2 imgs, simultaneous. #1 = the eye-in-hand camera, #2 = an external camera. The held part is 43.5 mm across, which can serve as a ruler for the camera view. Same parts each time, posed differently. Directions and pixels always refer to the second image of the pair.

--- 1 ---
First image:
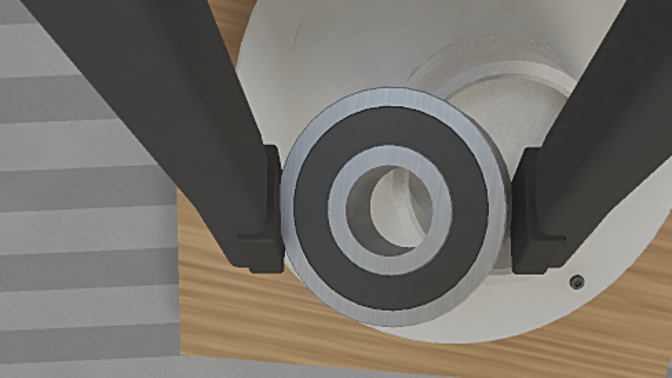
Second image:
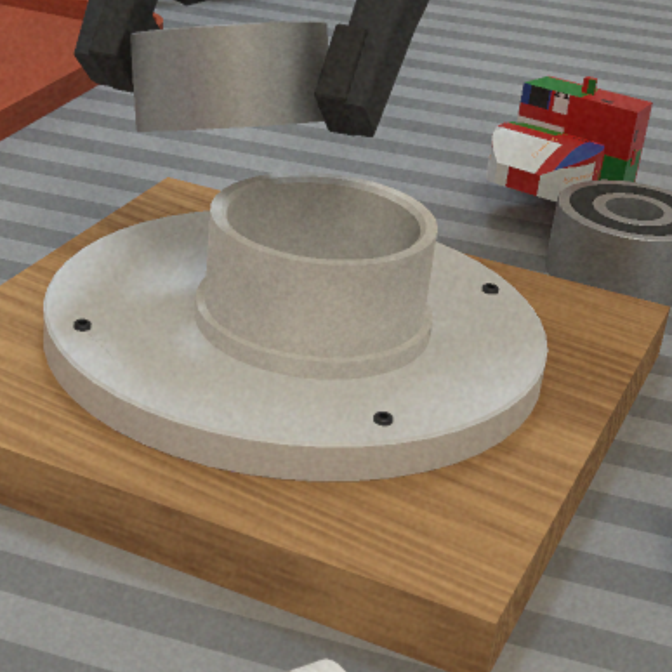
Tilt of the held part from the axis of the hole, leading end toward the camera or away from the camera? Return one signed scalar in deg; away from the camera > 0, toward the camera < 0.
-19
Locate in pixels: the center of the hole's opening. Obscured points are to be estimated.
(323, 215)
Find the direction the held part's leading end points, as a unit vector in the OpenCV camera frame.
[0.06, 0.98, 0.17]

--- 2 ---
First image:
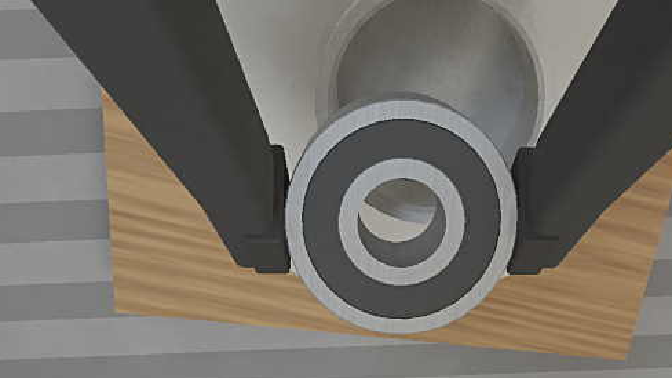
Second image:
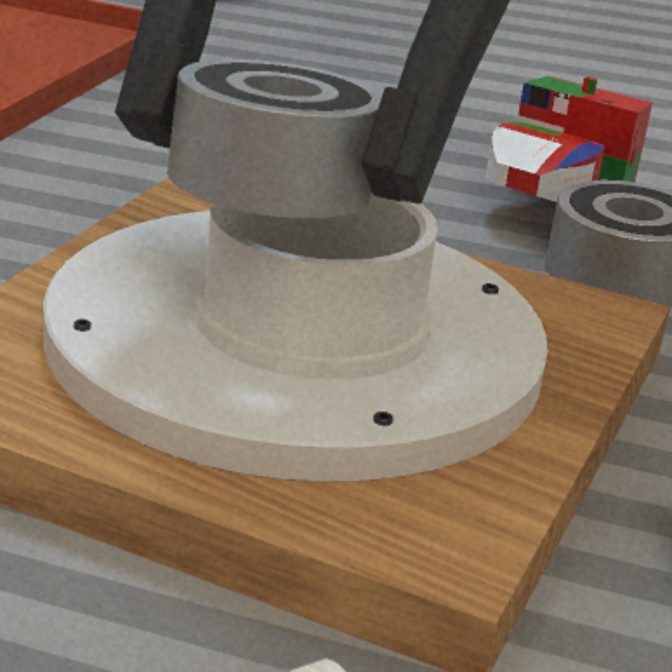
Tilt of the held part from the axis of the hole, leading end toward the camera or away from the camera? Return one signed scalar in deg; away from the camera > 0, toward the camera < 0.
-5
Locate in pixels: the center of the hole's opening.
(323, 215)
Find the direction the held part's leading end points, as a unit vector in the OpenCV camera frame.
[-0.12, 0.91, 0.41]

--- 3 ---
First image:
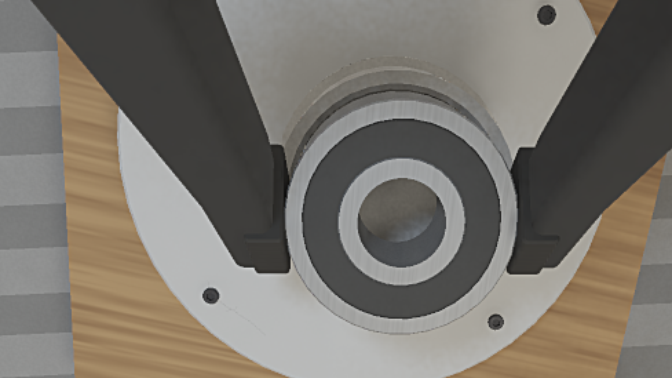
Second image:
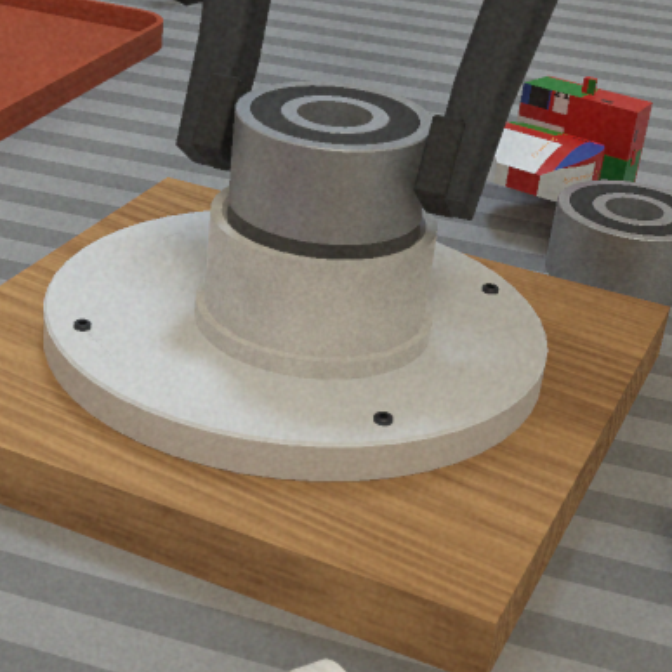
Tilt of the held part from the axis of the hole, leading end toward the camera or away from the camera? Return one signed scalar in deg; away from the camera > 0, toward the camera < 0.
0
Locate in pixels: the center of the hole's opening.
(323, 215)
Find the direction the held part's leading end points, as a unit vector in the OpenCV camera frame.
[-0.06, 0.87, 0.48]

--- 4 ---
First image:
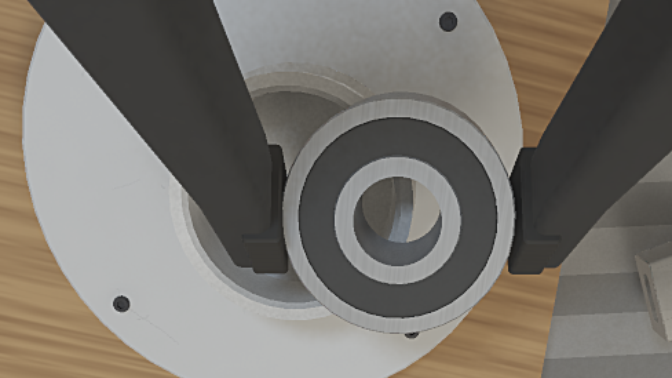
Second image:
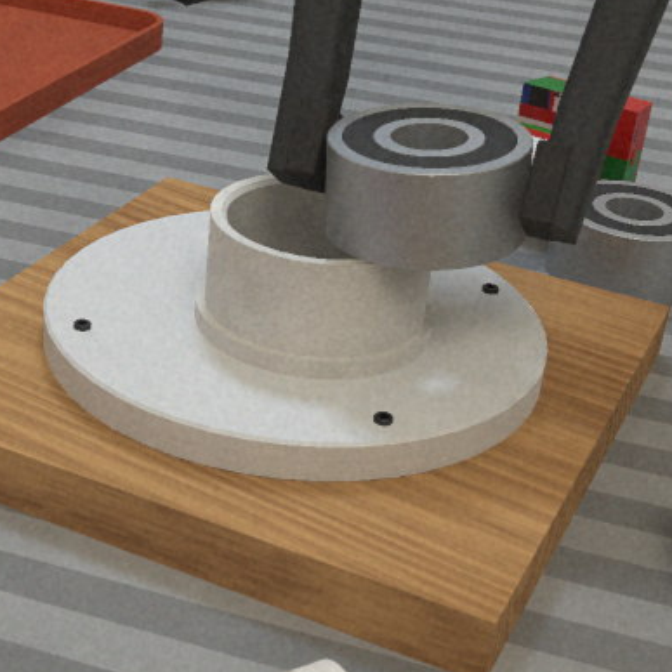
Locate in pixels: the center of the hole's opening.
(323, 215)
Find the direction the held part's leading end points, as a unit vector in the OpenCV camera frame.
[0.03, 0.88, 0.48]

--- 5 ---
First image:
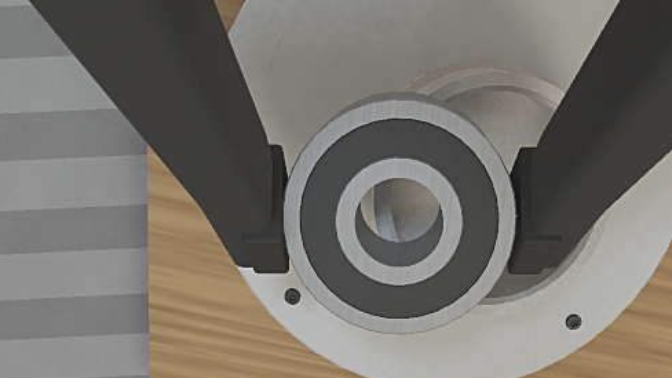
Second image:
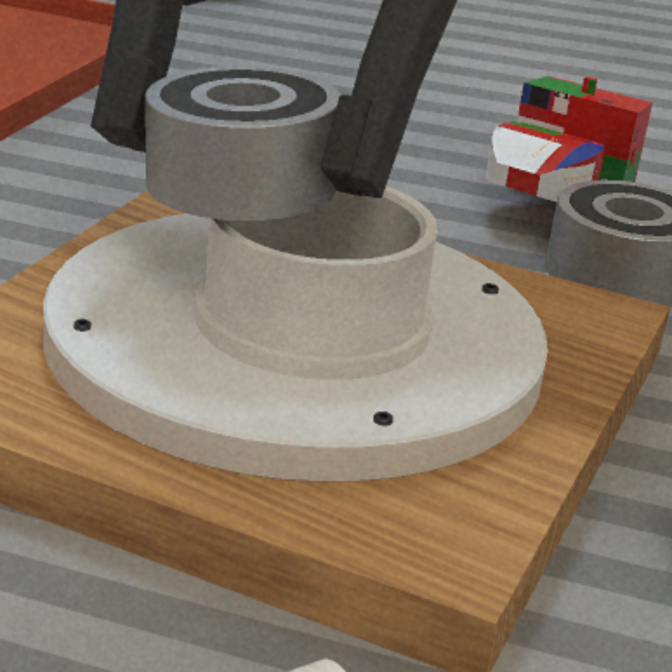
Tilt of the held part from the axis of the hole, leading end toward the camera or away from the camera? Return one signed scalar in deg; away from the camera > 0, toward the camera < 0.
-1
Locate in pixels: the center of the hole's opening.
(323, 215)
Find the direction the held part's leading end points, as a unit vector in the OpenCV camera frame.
[0.00, 0.89, 0.46]
